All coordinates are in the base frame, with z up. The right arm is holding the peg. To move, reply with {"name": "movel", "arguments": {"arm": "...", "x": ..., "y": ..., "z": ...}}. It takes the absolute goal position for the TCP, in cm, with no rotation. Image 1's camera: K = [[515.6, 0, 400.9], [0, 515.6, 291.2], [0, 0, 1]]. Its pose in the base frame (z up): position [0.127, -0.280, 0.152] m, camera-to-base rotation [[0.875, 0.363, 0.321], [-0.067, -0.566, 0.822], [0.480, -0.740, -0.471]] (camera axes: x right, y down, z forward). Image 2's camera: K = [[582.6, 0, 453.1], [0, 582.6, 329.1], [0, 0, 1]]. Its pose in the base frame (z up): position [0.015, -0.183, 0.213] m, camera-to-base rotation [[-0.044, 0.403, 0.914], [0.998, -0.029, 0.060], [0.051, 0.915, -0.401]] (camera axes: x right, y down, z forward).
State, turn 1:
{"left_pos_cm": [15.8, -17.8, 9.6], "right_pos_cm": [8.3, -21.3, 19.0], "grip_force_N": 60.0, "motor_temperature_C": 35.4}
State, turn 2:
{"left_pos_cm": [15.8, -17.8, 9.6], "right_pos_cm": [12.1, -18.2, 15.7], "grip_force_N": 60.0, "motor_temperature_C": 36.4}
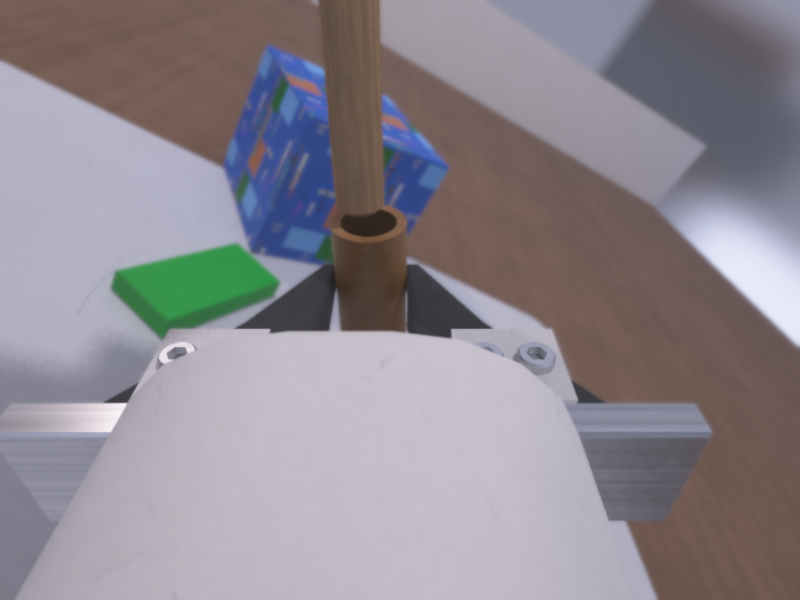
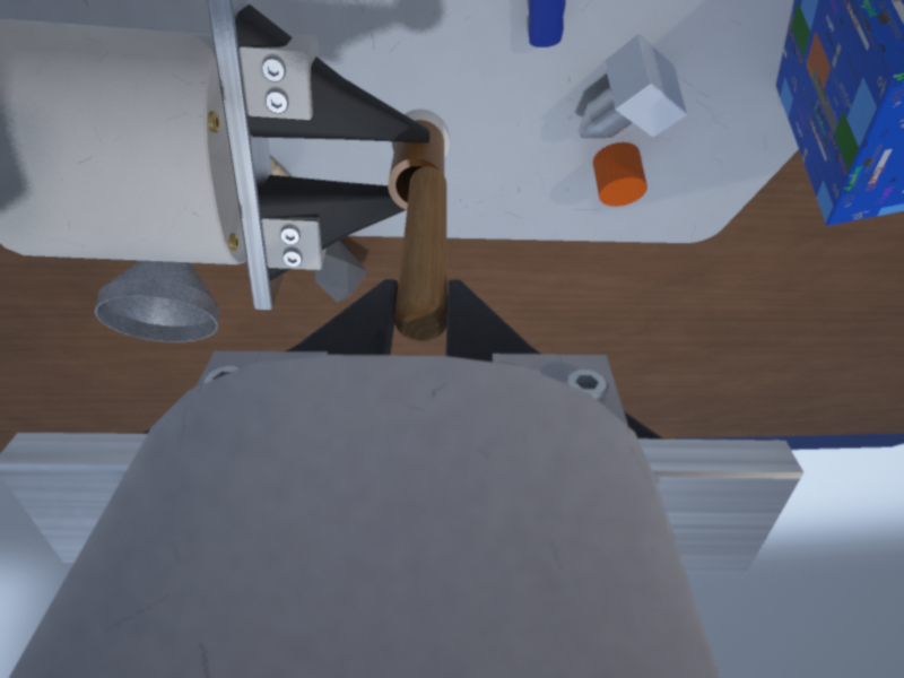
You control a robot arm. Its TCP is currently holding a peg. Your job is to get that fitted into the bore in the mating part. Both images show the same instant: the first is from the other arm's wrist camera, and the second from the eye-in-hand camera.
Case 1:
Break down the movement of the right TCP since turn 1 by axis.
[3.8, 3.1, -3.3]
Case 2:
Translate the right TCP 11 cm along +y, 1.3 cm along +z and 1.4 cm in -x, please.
{"name": "movel", "arguments": {"arm": "right", "x": 10.7, "y": -7.2, "z": 17.0}}
